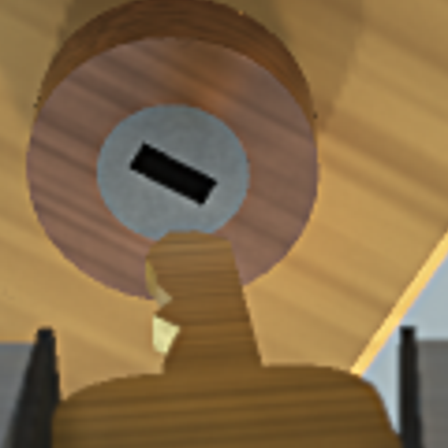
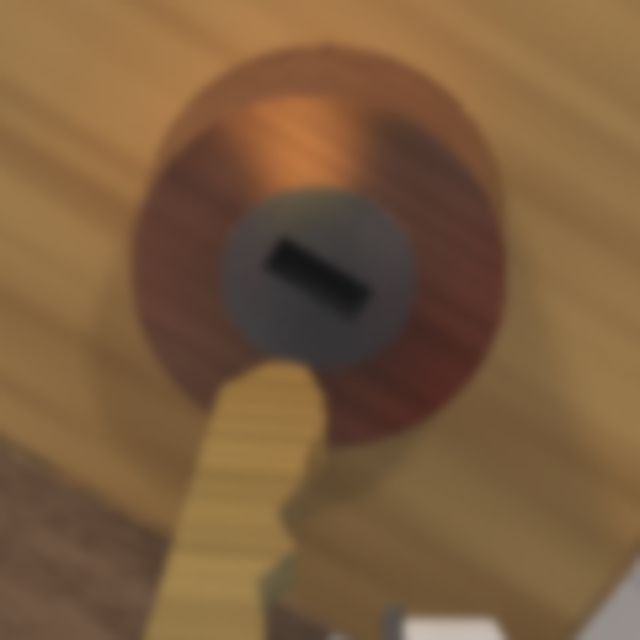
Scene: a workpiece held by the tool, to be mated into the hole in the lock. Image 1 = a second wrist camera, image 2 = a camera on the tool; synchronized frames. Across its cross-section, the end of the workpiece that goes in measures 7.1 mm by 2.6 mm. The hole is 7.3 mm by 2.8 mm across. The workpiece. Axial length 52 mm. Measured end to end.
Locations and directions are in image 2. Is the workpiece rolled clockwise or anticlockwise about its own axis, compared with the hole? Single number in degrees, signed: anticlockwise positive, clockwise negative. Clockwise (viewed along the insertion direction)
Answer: +31.9
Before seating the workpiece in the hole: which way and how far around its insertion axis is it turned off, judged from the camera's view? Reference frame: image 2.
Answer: counterclockwise 31.9°
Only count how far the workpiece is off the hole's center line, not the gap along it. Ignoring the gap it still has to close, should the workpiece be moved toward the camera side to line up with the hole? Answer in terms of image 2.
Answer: Yes
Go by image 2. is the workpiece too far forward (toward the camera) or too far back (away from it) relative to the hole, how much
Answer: too far back, 0.6 mm
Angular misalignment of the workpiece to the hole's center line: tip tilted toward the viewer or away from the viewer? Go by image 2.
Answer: Toward
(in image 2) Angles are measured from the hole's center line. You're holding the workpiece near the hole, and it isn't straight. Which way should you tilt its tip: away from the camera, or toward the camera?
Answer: away
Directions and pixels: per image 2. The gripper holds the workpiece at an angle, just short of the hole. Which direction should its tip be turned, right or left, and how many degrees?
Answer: Left, 4.1 degrees
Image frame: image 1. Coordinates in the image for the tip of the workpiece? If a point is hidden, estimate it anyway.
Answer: (183, 246)
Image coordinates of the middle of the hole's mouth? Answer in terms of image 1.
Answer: (173, 174)
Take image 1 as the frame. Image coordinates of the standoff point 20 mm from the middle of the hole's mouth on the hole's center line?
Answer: (166, 281)
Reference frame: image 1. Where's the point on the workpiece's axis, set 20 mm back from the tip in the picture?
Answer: (200, 335)
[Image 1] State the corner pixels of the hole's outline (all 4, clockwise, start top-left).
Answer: (143, 142), (218, 180), (202, 206), (127, 167)
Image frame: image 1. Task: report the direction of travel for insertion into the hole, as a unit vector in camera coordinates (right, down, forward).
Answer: [-0.04, -0.50, 0.87]
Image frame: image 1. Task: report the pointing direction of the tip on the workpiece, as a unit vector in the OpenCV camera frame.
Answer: [-0.13, -0.37, 0.92]
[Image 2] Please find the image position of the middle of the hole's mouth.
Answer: (318, 278)
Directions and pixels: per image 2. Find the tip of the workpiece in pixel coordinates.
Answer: (287, 381)
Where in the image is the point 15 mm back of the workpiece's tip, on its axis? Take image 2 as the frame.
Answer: (248, 525)
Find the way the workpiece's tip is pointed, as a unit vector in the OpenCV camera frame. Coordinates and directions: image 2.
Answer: [0.13, -0.61, 0.78]
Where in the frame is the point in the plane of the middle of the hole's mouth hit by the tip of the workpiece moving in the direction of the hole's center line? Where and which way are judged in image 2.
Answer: (300, 285)
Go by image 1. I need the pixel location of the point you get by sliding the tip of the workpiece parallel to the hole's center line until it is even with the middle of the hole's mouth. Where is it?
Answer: (186, 169)
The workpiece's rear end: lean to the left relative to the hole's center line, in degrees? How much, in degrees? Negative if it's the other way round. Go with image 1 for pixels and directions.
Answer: -4.4
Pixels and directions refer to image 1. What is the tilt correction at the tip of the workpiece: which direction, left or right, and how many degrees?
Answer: Right, 4.4°
